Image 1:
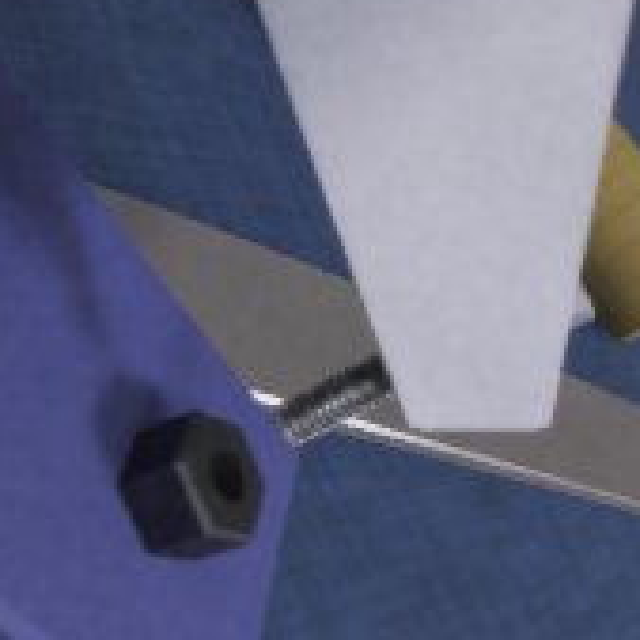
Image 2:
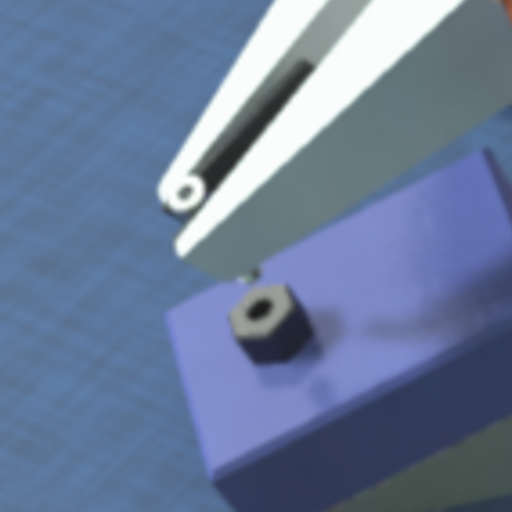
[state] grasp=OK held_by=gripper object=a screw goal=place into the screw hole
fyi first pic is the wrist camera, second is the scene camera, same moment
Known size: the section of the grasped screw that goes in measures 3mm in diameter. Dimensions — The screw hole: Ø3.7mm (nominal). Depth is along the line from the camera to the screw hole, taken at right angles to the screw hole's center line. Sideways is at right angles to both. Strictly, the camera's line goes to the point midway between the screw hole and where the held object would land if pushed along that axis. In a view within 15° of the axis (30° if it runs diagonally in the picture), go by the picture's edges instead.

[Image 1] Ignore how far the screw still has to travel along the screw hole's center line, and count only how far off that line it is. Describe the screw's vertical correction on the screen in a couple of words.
Move it down
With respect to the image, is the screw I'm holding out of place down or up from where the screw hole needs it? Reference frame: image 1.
up
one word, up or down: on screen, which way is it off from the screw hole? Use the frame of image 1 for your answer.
up
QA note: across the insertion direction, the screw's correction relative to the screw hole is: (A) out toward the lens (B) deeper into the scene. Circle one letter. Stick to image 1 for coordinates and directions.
B
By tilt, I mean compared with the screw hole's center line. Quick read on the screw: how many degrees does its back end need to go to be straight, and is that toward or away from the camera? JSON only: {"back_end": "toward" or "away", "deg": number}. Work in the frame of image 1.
{"back_end": "toward", "deg": 10}
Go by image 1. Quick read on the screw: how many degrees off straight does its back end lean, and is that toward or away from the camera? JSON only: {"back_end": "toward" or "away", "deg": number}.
{"back_end": "away", "deg": 10}
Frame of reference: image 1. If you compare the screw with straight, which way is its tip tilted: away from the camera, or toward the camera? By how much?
Toward the camera, 10 degrees
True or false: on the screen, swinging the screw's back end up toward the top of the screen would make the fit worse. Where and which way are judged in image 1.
True
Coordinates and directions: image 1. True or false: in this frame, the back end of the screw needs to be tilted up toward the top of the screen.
False
